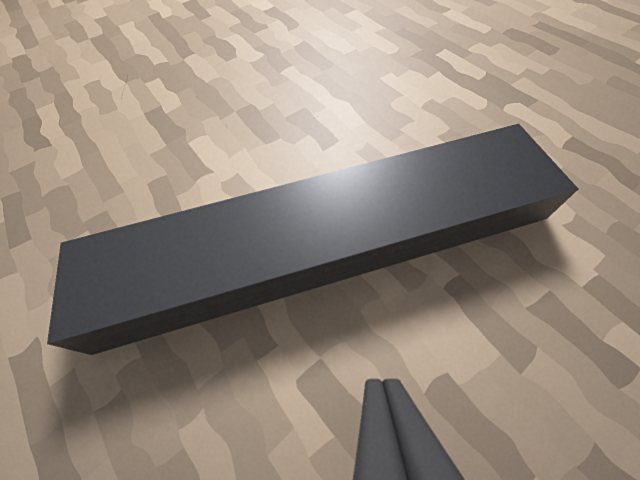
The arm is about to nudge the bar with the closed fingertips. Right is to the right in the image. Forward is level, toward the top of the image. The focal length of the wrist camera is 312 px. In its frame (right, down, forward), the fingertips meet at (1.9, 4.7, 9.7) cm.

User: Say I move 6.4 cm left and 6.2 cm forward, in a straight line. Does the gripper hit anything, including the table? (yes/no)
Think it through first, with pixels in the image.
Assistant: Path of the gripper's tip: (381, 390) to (213, 225)
Height above the table: 1.3 cm to 1.3 cm
After 4.6 cm, a finger hits the bar at (269, 282).
Answer: yes

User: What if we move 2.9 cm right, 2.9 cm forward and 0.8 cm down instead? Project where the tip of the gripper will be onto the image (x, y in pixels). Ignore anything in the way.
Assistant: (449, 306)

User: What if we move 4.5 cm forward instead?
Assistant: (370, 259)

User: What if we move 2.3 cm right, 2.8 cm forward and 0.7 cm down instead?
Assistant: (433, 308)
